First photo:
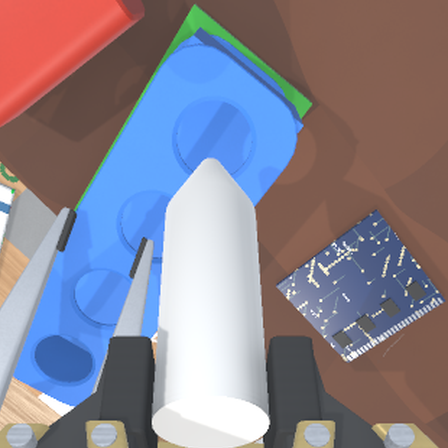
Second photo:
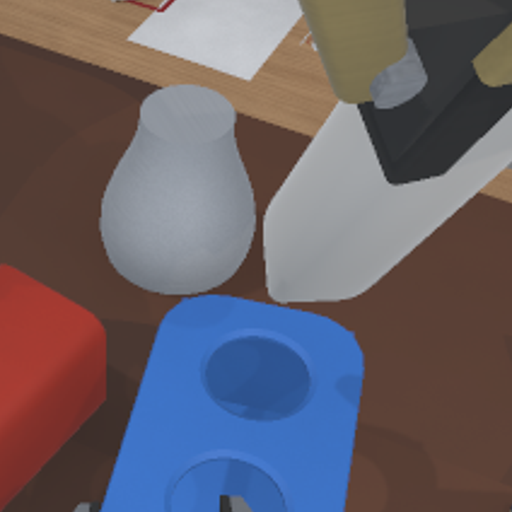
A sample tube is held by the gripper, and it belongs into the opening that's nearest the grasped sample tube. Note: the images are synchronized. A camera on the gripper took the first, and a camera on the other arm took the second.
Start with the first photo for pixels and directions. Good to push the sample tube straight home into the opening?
No. Tilt the sample tube's tail end 2° left and 21° toward the top of the picture, pivoting on its tip. Then slide it straight in.
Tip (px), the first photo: x=210, y=166
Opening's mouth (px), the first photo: x=214, y=142
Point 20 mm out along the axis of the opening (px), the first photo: x=211, y=158
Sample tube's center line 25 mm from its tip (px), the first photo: x=210, y=226
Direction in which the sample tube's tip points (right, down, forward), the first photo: [0.00, -0.83, 0.56]
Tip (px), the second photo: x=281, y=289
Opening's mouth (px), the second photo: x=258, y=373
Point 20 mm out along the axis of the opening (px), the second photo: x=273, y=316
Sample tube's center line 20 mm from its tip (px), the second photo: x=321, y=243
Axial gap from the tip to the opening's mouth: 29 mm
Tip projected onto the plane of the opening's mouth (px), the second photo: x=258, y=373
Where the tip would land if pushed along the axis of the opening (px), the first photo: x=214, y=142
